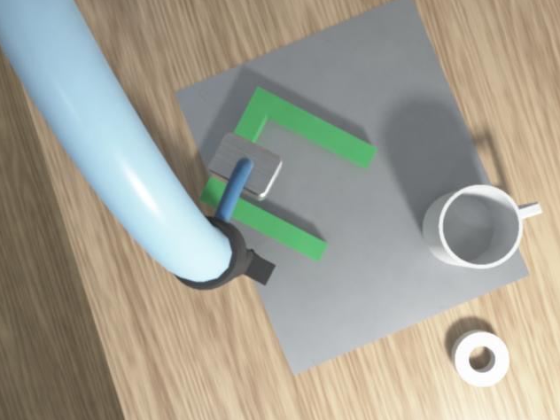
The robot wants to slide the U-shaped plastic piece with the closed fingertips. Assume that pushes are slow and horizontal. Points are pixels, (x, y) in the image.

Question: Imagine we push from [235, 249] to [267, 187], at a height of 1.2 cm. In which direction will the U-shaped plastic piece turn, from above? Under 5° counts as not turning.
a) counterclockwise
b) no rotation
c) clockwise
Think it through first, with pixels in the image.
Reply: In the image, it goes mostly up.
The center of mass is at [276, 168].
The push's line passes through the center of mass.
Pushing up, through the center of mass, slides it with almost no turn.
Answer: b
